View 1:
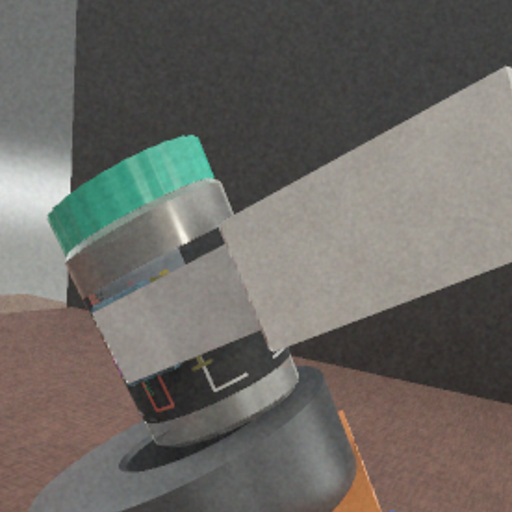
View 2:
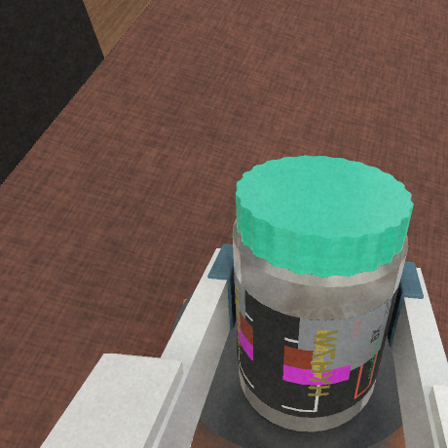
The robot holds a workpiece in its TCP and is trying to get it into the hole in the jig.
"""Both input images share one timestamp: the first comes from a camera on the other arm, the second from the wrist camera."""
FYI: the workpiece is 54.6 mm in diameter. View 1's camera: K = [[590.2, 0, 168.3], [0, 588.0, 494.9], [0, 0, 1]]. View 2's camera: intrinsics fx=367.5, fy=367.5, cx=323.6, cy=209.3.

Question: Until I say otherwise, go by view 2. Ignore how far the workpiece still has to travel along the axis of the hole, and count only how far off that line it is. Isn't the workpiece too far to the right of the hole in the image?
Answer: Yes
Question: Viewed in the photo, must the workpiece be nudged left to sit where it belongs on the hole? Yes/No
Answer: Yes
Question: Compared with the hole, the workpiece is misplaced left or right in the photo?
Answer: Right
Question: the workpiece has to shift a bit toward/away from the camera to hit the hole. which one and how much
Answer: away, 14.5 mm
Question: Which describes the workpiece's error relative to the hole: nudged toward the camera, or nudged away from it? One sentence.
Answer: It's nudged toward the camera.
